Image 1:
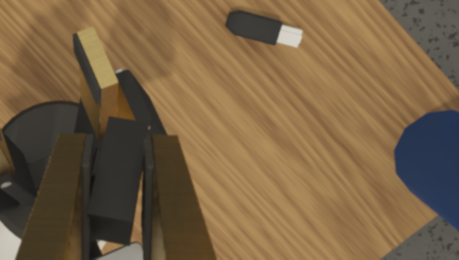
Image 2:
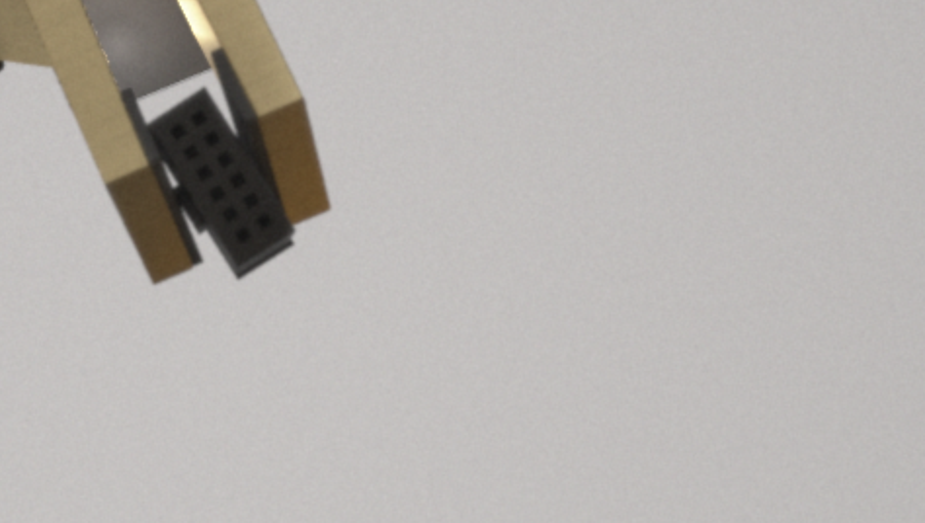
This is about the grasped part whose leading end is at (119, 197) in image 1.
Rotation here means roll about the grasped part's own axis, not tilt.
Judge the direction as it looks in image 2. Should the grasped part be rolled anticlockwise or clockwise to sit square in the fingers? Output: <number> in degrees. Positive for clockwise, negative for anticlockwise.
+9
